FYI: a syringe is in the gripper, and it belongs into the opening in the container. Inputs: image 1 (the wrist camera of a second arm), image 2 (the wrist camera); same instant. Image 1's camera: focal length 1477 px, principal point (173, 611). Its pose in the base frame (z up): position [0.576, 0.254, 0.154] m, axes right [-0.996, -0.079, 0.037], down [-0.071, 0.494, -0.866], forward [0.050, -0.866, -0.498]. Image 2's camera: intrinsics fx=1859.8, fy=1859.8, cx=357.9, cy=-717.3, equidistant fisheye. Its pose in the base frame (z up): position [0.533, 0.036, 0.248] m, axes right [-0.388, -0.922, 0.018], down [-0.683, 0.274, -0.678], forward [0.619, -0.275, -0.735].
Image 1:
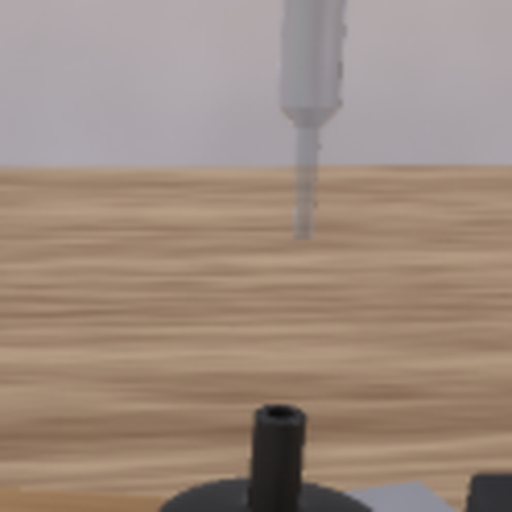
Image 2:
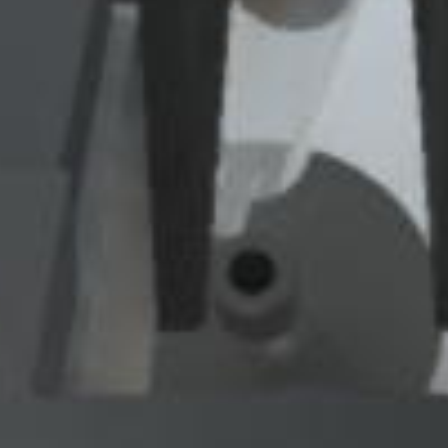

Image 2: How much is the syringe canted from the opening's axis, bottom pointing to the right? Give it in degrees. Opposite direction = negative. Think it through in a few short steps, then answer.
Bottom at (225, 220)
30 mm back along its center line: (262, 87)
If it were straight, that would be at (206, 119)
The difference has a component of 54.5 px to the right
At about 14.47 px/mm, that's 54.5 / 14.47 = 3.8 mm
Its upper end leans asin(3.8 / 30) = 7° that way, so its bottom points to the left
So: -7

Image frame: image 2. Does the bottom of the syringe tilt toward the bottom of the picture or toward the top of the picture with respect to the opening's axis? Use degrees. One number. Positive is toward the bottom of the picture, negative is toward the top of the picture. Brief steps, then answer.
Bottom at (225, 220)
30 mm back along its center line: (262, 87)
If it were straight, that would be at (206, 119)
The difference has a component of 35.0 px toward the top of the picture
At about 13.39 px/mm, that's 35.0 / 13.39 = 2.6 mm
Its upper end leans asin(2.6 / 30) = 5° that way, so its bottom points toward the bottom of the picture
So: 5

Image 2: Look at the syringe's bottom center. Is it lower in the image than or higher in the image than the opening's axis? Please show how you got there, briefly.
Bottom at (225, 220), opening at (251, 272)
Gap along the axis ≈ 29.9 mm
Pushed straight in, it lands at (239, 290)
Its miss has a component of 18.3 px toward the bottom of the picture
Scale that way ≈ 9.56 px/mm
Offset = 18.3 / 9.56 = 1.9 mm
So: lower
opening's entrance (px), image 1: (280, 413)
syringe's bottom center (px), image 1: (303, 236)
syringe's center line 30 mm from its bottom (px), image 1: (313, 25)
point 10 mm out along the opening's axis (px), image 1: (285, 355)
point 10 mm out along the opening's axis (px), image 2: (248, 250)
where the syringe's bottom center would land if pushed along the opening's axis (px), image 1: (288, 417)
